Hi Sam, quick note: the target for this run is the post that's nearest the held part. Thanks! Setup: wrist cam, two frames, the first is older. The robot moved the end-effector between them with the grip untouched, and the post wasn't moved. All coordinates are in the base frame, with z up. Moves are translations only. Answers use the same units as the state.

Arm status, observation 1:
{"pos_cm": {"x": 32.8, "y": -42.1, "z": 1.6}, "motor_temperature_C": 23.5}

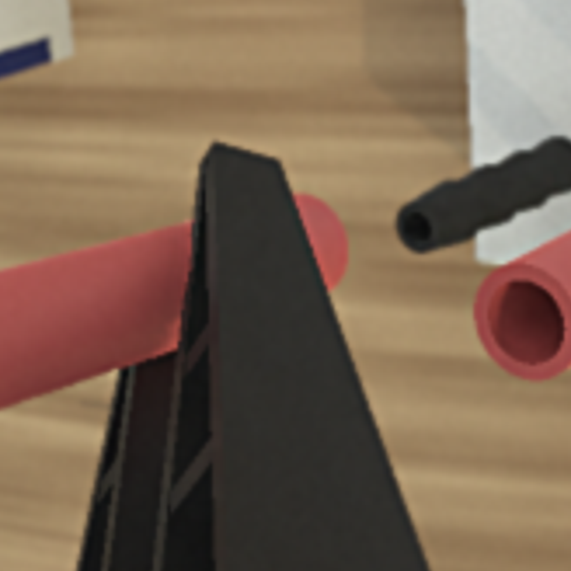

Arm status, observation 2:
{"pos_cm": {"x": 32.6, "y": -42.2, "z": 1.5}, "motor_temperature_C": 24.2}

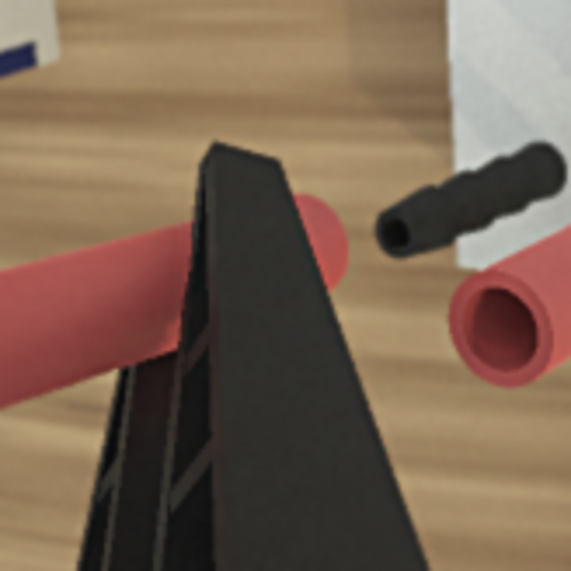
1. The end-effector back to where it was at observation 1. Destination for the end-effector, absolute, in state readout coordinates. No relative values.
{"x": 32.8, "y": -42.1, "z": 1.6}
